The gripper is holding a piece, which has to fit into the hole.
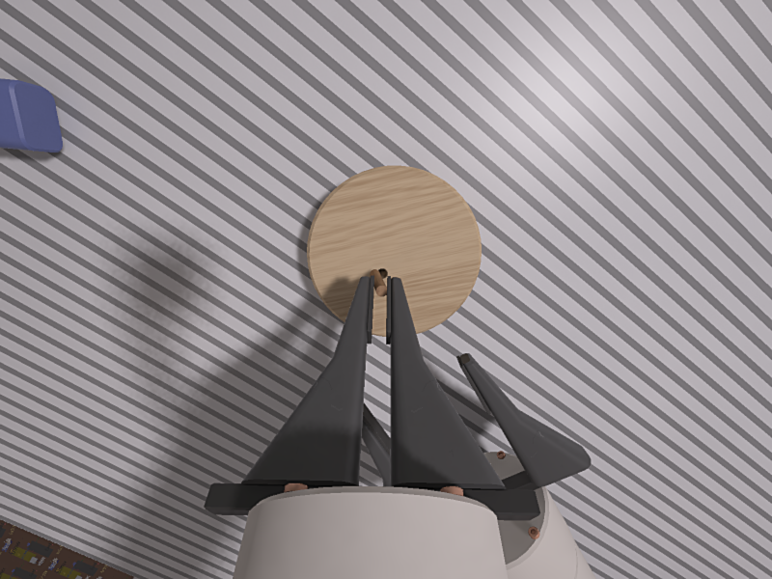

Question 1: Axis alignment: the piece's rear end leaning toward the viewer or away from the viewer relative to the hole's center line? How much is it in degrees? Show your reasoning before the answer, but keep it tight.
Tip at (374, 274)
30 mm back along its center line: (381, 291)
If it were straight, that would be at (372, 293)
The difference has a component of 2.3 px toward the viewer
At about 2.25 px/mm, that's 2.3 / 2.25 = 1.0 mm
Its rear end leans asin(1.0 / 30) = 2° that way, so its tip points away from the viewer
Answer: toward, 2°
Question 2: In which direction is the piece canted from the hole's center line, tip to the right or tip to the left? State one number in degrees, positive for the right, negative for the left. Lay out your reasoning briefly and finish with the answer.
Tip at (374, 274)
30 mm back along its center line: (381, 291)
If it were straight, that would be at (372, 293)
The difference has a component of 8.9 px to the right
At about 2.37 px/mm, that's 8.9 / 2.37 = 3.8 mm
Its rear end leans asin(3.8 / 30) = 7° that way, so its tip points to the left
Answer: -7
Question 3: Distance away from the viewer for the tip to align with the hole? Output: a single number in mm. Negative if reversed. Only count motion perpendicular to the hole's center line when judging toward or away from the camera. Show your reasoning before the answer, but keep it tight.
Tip at (374, 274), hole at (382, 273)
Gap along the axis ≈ 2.0 mm
Pushed straight in, it lands at (374, 273)
Its miss has a component of 0.3 px toward the viewer
Scale that way ≈ 1.88 px/mm
Offset = 0.3 / 1.88 = 0.2 mm
Answer: 0.2
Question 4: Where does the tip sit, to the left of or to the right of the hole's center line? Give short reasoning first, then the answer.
Tip at (374, 274), hole at (382, 273)
Gap along the axis ≈ 2.0 mm
Pushed straight in, it lands at (374, 273)
Its miss has a component of 7.3 px to the left
Scale that way ≈ 1.95 px/mm
Offset = 7.3 / 1.95 = 3.7 mm
Answer: left
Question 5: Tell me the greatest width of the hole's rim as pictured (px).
11 px
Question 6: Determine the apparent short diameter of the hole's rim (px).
10 px
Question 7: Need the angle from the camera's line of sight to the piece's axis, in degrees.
15°
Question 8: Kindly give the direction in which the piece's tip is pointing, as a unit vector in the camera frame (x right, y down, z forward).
[-0.13, -0.28, 0.95]
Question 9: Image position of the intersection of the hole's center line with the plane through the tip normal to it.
(382, 274)
